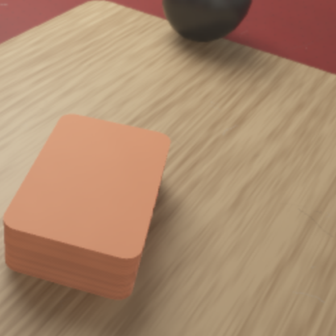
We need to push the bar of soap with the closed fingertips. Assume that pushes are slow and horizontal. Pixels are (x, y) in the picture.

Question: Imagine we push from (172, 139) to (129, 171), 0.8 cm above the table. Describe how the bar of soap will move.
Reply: It slides along with almost no turn.
